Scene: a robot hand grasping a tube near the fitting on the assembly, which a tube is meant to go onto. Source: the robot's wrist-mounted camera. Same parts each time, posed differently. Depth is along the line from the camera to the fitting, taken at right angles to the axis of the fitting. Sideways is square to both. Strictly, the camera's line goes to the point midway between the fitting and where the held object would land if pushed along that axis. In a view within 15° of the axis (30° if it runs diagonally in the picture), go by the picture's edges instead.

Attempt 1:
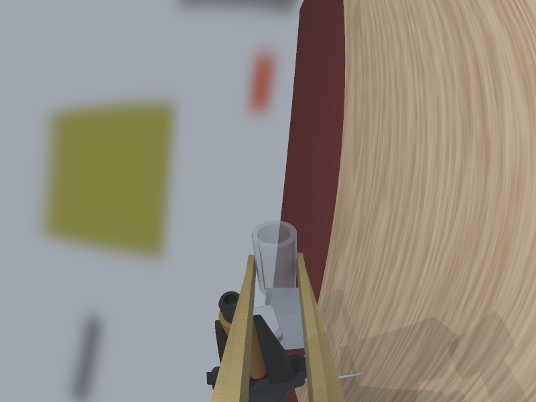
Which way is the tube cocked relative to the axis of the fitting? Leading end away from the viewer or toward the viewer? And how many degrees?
0°
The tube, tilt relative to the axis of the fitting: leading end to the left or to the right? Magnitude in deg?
0°
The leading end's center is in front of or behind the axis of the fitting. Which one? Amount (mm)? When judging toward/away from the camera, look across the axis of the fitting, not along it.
Behind, 4.1 mm
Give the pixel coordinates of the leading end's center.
(277, 285)
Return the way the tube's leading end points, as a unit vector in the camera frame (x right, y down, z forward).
[0.06, 0.88, 0.48]

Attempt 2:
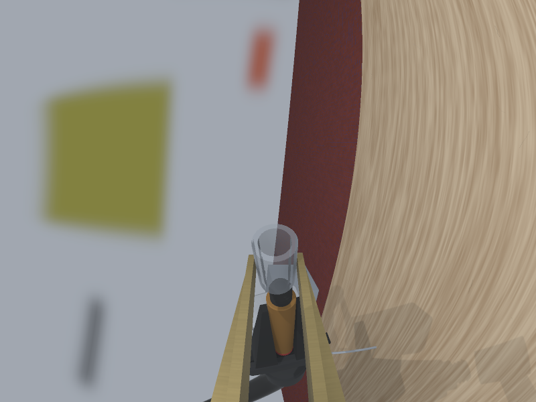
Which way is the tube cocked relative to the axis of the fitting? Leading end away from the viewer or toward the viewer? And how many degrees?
Away, 9°
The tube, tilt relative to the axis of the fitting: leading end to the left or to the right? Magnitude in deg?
0°
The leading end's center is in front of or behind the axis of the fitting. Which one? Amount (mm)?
In front, 0.5 mm
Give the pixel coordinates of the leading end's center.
(277, 278)
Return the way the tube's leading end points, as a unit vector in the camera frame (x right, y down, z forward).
[0.05, 0.72, 0.69]

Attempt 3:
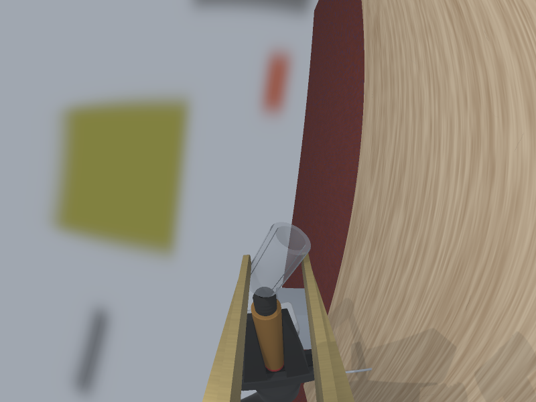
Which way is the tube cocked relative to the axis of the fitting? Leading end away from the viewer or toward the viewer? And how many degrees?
Away, 9°
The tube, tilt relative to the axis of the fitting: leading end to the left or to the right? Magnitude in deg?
Left, 25°
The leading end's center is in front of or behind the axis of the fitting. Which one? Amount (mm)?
In front, 1.6 mm
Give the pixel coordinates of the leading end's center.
(261, 281)
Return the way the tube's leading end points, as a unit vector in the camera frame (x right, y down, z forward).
[-0.39, 0.77, 0.51]

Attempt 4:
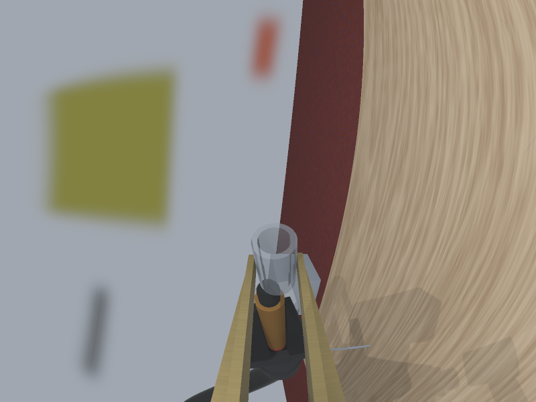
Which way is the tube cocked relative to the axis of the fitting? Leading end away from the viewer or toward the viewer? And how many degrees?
Away, 4°
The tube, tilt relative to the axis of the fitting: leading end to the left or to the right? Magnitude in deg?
0°
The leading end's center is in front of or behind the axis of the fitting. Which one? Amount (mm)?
In front, 0.9 mm
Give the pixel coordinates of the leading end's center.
(277, 279)
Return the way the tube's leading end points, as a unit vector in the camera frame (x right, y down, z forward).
[0.06, 0.75, 0.66]

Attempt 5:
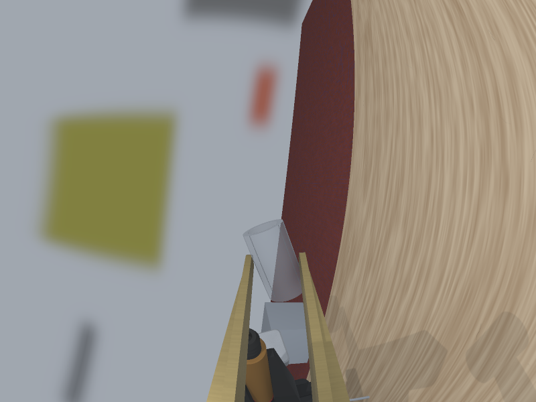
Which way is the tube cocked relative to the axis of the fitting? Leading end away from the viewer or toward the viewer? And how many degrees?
Toward, 20°
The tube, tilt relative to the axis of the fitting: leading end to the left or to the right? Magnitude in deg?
Right, 16°
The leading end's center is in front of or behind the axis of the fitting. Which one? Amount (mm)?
Behind, 17.0 mm
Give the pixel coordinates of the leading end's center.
(287, 290)
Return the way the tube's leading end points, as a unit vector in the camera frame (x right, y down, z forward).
[0.34, 0.93, 0.10]

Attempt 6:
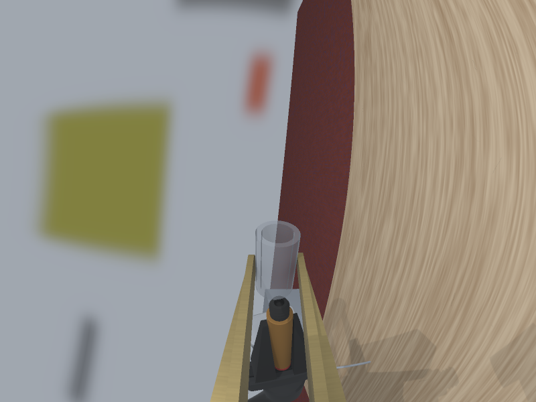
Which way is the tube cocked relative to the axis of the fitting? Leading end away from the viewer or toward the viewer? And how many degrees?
0°
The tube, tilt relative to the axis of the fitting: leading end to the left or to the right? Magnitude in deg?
Left, 5°
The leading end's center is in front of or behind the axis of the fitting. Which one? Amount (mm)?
In front, 10.4 mm
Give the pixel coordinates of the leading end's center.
(274, 285)
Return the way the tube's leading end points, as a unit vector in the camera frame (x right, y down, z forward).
[-0.04, 0.88, 0.47]

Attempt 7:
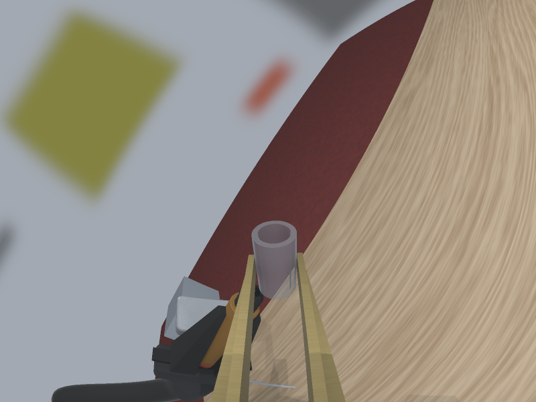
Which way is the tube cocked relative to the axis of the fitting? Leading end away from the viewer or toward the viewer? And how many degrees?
Away, 15°
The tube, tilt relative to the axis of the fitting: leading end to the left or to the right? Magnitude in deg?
Right, 25°
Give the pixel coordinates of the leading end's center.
(277, 285)
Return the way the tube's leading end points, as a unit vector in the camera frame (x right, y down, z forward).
[0.06, 0.88, 0.47]

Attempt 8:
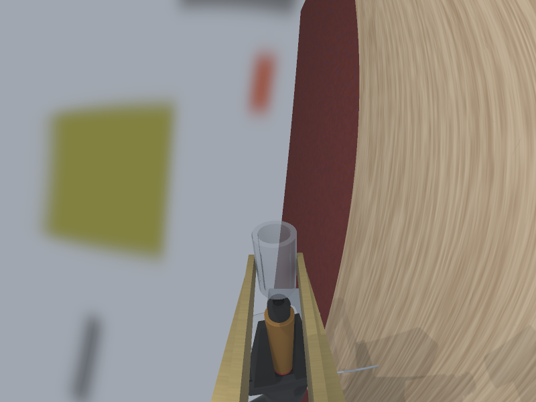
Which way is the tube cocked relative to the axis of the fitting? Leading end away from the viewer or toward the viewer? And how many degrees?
0°
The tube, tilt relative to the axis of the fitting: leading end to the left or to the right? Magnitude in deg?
0°
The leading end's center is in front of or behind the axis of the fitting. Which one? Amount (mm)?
0.0 mm
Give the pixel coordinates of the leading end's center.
(277, 285)
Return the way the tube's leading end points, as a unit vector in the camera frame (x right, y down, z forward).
[0.06, 0.88, 0.47]
